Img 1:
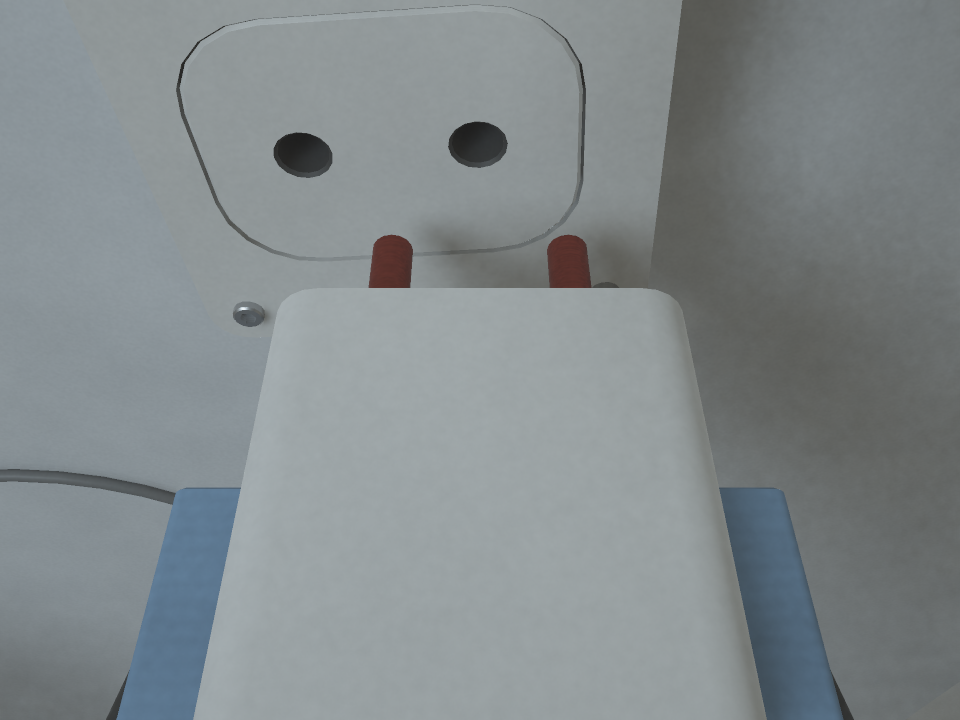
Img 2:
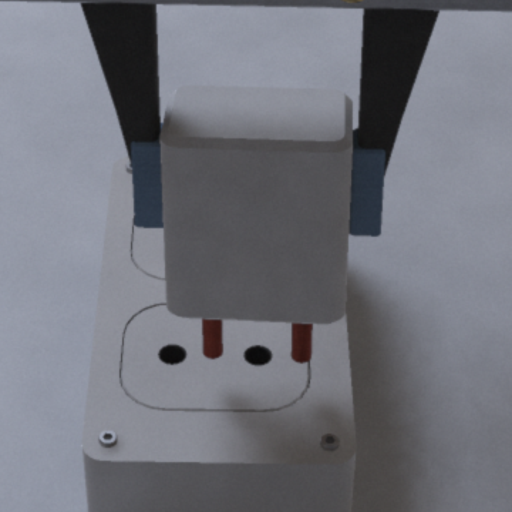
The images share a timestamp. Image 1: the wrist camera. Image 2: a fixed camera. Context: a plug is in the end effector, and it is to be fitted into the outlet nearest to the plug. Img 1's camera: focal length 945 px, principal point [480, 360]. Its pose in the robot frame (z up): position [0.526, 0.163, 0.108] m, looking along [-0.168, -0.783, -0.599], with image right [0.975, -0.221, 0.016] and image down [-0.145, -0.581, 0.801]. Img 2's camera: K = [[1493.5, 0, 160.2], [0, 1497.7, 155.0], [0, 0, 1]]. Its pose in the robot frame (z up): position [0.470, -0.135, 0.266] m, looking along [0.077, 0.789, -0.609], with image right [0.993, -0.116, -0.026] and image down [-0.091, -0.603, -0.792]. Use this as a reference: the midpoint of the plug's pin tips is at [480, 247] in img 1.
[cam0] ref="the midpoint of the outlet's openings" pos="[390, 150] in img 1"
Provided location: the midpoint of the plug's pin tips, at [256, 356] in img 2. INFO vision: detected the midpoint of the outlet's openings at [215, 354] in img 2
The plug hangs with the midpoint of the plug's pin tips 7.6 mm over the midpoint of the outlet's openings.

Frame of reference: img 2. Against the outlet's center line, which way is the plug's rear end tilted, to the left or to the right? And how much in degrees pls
0.5° left

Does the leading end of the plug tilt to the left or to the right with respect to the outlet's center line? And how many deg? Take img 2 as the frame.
0.5° right

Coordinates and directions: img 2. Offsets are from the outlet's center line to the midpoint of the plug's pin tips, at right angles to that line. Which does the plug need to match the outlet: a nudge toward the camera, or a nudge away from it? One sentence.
It needs a nudge away from the camera.

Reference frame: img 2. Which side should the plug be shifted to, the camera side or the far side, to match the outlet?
The far side, 8 mm.

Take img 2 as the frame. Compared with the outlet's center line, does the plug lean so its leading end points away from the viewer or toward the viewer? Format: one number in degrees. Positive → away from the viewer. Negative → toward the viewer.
-5.7

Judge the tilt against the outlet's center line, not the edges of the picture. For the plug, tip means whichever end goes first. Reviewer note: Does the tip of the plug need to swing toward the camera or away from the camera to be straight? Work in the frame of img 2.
The tip needs to swing 5.7° away from the camera.

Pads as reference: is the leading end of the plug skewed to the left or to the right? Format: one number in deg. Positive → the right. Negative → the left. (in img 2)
0.0

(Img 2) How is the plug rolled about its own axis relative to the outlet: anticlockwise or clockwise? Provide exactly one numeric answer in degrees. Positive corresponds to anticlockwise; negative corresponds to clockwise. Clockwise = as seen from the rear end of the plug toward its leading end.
-3.7

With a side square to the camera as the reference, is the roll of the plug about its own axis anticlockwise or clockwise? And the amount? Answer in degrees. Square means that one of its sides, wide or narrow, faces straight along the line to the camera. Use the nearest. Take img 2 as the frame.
3.0° clockwise
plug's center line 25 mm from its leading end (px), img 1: [480, 426]
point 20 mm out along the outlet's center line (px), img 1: [381, 290]
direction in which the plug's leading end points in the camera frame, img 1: [0.00, -0.74, 0.68]
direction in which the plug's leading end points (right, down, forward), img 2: [0.03, 0.85, 0.53]
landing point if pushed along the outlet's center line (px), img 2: [256, 381]
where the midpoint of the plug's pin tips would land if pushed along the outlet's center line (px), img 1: [478, 198]

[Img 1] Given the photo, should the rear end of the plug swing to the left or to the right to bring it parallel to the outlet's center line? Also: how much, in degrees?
1.2° right
